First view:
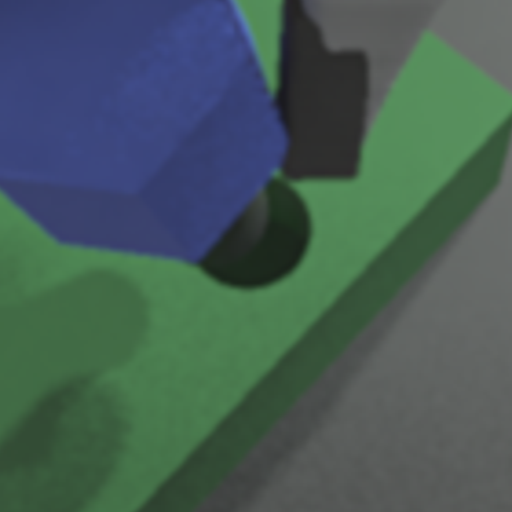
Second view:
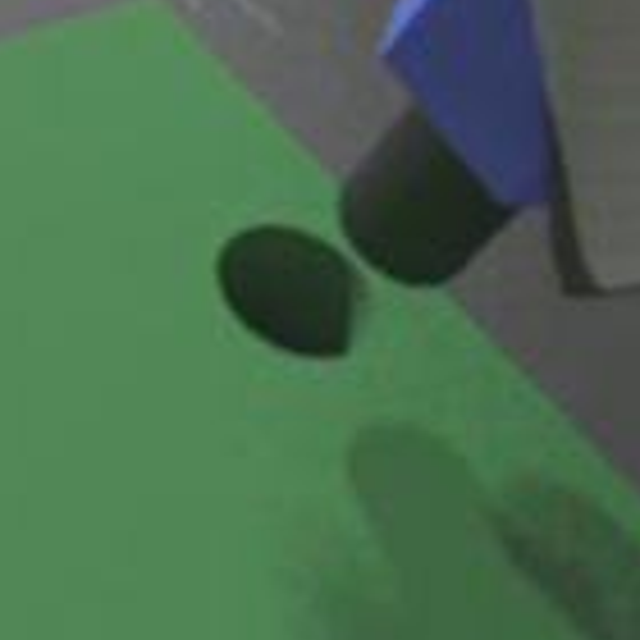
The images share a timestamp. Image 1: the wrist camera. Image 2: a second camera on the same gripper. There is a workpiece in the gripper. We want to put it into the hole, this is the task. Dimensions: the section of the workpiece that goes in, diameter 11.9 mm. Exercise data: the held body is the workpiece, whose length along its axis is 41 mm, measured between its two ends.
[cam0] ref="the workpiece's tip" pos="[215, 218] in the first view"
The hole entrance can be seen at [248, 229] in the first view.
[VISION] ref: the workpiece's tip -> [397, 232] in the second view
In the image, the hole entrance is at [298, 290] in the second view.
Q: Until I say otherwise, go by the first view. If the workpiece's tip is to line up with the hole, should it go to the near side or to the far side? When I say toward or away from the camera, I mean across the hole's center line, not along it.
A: Far side
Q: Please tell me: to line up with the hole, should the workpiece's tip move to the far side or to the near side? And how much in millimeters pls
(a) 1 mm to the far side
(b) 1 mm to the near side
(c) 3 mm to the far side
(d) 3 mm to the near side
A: c
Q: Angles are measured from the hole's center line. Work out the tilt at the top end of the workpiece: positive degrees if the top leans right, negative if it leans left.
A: -8.9°
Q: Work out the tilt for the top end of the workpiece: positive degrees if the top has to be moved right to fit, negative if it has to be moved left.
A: +8.9°
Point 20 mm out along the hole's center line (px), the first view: [234, 160]
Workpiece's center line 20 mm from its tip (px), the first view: [162, 146]
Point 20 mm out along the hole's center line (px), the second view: [399, 136]
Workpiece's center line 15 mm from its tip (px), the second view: [487, 132]
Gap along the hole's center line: 13 mm
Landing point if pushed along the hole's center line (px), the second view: [334, 324]
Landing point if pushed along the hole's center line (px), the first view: [225, 257]
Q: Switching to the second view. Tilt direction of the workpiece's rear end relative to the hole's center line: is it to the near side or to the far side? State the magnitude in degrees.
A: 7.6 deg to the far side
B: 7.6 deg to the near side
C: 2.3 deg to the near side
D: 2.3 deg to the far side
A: B
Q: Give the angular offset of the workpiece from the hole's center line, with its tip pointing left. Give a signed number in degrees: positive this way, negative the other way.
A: 4.7
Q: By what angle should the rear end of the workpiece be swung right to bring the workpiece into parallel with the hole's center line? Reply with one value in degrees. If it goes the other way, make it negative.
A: -4.7
